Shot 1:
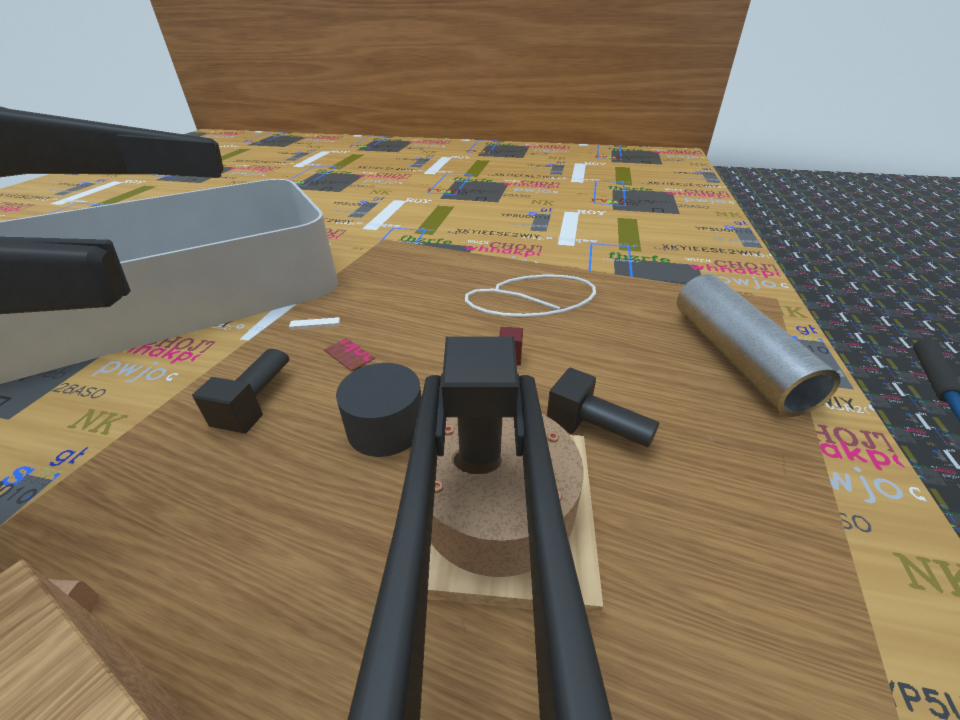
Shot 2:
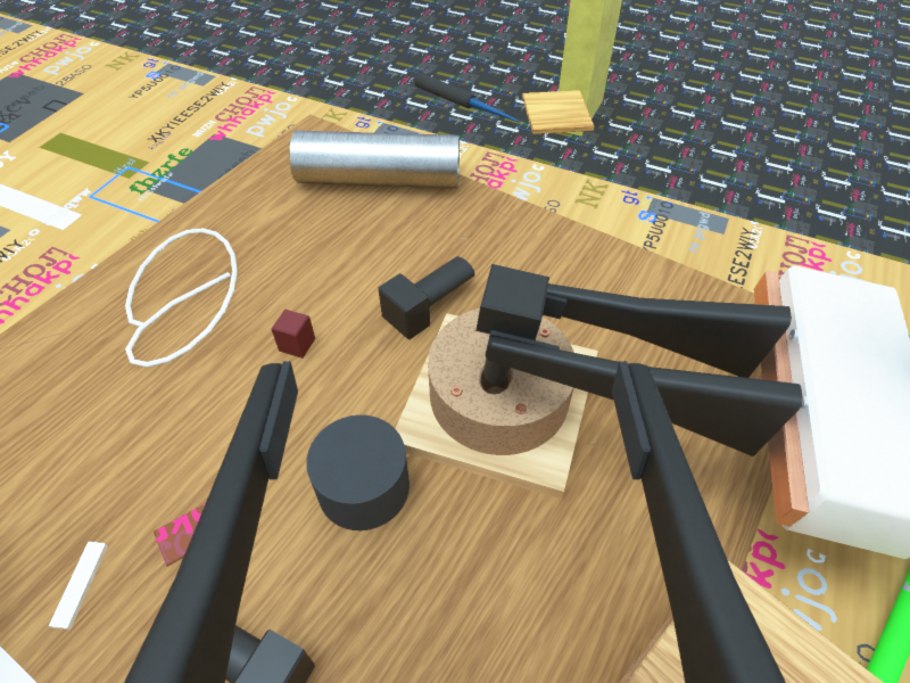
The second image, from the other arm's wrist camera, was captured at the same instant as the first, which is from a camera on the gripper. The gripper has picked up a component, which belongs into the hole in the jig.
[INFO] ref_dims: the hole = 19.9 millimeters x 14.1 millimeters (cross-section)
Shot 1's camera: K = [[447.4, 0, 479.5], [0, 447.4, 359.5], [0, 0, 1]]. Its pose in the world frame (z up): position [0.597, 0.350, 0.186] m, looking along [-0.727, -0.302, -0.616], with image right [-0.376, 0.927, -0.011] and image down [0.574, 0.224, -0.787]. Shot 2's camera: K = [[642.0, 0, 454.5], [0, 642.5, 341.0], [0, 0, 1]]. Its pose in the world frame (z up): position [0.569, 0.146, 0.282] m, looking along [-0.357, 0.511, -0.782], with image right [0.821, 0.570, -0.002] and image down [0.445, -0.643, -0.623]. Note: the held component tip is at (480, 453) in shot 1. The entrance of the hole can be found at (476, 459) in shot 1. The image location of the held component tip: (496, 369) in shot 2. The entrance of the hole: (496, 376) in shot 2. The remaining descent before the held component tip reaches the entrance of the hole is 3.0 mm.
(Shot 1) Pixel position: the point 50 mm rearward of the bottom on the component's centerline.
(480, 369)
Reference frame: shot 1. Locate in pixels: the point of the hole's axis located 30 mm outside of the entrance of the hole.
(475, 408)
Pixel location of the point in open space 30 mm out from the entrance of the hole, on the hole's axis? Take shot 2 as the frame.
(499, 335)
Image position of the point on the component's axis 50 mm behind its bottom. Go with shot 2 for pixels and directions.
(514, 298)
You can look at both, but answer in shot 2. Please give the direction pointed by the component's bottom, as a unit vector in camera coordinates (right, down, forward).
[-0.09, 0.61, 0.79]
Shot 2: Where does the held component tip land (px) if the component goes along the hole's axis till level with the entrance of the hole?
(495, 373)
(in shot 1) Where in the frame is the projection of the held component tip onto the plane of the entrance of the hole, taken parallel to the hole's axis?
(480, 458)
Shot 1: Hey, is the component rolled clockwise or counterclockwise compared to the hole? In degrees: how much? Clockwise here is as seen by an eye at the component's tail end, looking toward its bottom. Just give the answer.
counterclockwise, 5.6°
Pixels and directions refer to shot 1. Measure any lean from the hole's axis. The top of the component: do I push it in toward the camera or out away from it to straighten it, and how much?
Out away from the camera, 5.5 degrees
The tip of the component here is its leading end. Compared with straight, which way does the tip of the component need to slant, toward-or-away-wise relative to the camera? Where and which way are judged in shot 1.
Toward the camera
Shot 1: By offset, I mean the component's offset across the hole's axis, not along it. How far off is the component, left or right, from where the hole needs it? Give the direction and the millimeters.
1.5 mm right
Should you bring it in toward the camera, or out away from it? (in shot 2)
In toward the camera
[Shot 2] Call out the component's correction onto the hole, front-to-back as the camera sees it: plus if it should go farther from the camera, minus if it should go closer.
-1.5 mm
